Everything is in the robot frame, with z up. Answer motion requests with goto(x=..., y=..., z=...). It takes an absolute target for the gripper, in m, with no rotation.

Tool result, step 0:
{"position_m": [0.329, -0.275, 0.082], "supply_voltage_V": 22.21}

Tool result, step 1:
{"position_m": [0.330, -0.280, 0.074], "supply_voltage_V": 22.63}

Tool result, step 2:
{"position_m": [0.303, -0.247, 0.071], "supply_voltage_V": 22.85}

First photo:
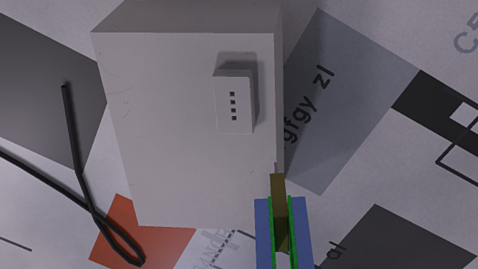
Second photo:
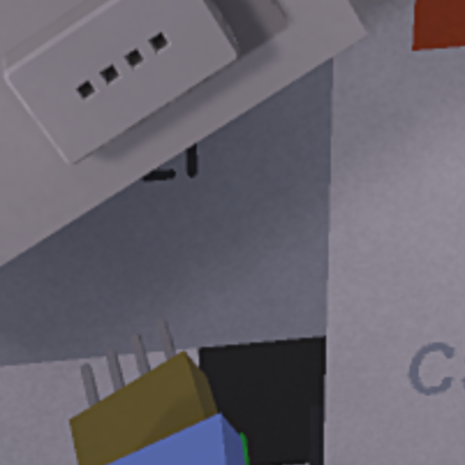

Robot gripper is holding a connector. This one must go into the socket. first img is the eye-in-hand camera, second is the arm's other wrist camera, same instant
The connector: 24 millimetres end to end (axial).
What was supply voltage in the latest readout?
22.85 V
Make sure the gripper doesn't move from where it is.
goto(x=0.303, y=-0.247, z=0.071)
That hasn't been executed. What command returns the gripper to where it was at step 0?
goto(x=0.329, y=-0.275, z=0.082)
